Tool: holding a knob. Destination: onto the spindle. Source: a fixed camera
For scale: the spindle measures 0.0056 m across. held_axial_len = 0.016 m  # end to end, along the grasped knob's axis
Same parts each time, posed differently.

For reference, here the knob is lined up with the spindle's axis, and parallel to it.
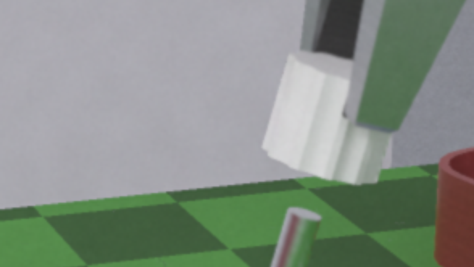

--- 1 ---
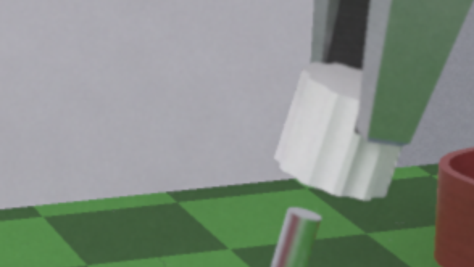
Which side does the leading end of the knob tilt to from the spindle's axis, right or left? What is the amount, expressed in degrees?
2° left
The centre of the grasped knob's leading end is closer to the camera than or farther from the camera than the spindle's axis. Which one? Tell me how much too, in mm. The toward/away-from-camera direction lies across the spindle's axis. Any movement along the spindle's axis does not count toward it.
6.9 mm farther
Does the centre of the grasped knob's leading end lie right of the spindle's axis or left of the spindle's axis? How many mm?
2.2 mm right
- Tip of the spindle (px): (304, 213)
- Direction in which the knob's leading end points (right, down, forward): [-0.26, 0.91, 0.31]

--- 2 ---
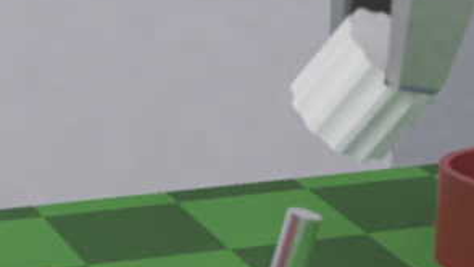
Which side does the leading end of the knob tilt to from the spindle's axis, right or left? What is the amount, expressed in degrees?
21° left
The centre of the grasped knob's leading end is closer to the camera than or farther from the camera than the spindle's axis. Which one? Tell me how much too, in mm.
6.9 mm farther
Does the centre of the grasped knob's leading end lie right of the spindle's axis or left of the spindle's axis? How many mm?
0.9 mm right
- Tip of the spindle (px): (304, 213)
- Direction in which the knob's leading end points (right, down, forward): [-0.50, 0.67, 0.54]

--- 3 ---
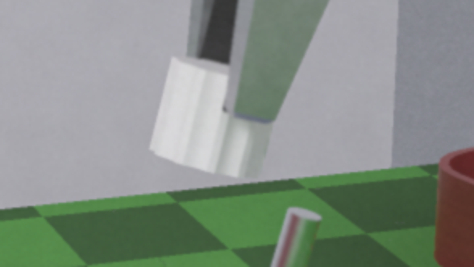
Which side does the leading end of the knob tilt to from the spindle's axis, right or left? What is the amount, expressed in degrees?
2° right
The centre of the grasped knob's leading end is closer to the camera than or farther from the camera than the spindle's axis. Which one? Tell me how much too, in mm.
10.2 mm farther
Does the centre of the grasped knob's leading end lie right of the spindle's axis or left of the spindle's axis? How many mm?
18.0 mm left
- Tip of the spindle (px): (304, 213)
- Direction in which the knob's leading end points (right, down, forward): [-0.23, 0.96, 0.13]

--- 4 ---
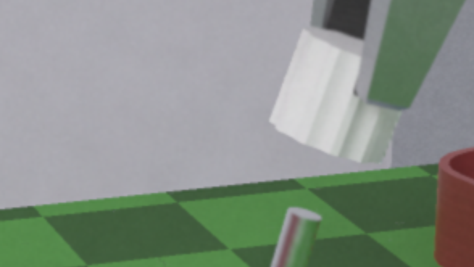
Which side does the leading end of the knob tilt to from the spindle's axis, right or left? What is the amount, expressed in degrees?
4° left
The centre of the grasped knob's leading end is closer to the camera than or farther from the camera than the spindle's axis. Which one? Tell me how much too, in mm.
0.0 mm
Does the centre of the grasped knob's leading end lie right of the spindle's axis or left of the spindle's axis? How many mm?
0.1 mm left
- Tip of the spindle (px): (304, 213)
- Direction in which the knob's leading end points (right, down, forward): [-0.31, 0.93, 0.21]

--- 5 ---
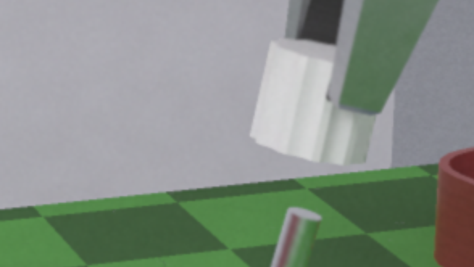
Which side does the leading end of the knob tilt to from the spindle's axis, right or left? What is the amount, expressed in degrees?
3° right
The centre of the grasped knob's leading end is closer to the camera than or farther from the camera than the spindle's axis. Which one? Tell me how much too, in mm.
3.4 mm farther
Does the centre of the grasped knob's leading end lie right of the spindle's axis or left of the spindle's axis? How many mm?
2.5 mm left
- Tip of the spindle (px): (304, 213)
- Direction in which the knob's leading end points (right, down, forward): [-0.19, 0.96, 0.20]

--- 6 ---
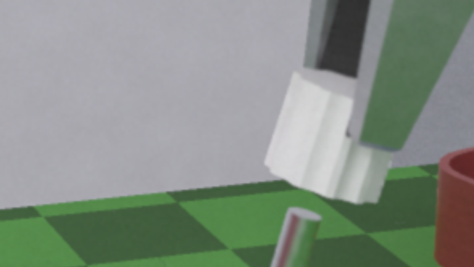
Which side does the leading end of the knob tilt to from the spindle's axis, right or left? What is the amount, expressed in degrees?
2° left
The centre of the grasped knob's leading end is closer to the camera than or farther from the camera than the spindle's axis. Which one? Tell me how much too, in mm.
0.4 mm farther
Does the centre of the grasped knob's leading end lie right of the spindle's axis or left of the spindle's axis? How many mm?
1.0 mm right
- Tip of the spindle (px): (304, 213)
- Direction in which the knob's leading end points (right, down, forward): [-0.28, 0.93, 0.22]

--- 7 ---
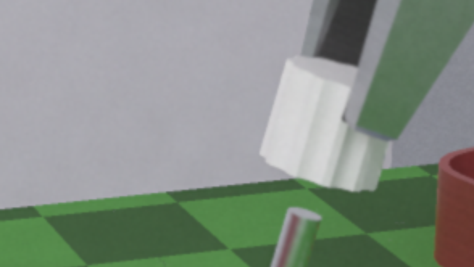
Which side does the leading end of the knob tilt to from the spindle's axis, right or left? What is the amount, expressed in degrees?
0°
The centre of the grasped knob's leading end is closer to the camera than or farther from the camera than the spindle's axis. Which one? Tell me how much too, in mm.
4.0 mm closer
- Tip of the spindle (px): (304, 213)
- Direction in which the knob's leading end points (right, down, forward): [-0.25, 0.94, 0.22]
